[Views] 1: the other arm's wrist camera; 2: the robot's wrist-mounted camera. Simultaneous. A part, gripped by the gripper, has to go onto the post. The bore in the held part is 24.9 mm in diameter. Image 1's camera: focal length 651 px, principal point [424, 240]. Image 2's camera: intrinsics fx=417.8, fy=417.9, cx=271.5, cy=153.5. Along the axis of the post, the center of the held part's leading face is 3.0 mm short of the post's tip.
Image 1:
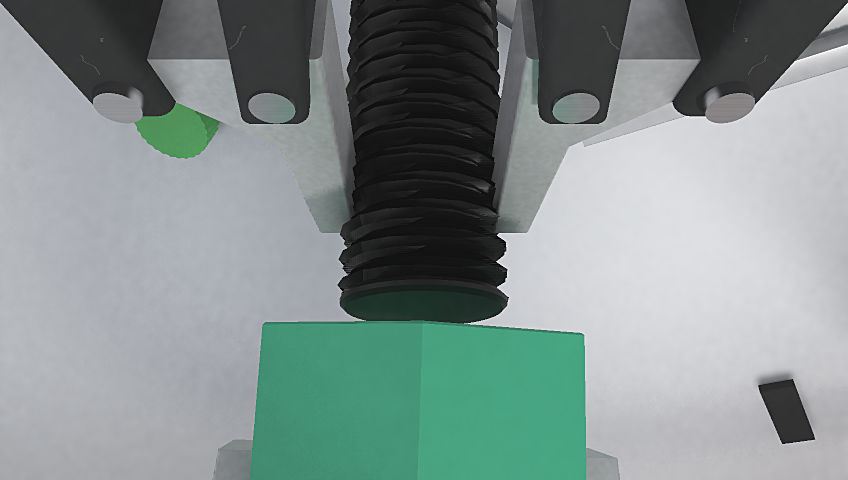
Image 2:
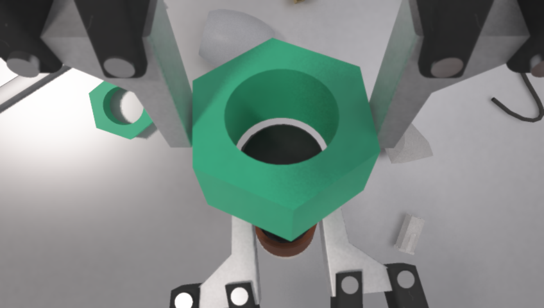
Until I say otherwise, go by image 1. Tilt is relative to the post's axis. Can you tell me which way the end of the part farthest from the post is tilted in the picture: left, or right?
Left

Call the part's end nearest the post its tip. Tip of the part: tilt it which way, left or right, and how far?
2.0° to the left

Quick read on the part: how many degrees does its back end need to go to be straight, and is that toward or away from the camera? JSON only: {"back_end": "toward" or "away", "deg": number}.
{"back_end": "toward", "deg": 7.6}
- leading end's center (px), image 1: [423, 332]
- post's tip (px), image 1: [423, 310]
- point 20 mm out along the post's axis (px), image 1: [423, 464]
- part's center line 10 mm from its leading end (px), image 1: [420, 408]
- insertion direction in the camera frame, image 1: [0.00, -0.95, 0.32]
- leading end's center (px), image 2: [281, 158]
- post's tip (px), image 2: [281, 162]
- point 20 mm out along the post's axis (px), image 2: [280, 131]
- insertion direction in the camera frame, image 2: [0.04, 0.35, 0.93]
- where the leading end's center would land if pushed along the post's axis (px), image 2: [281, 162]
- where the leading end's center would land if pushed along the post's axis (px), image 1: [423, 310]

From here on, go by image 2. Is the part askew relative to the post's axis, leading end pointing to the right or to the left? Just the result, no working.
left

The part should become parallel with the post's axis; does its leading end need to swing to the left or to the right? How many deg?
1.6° right
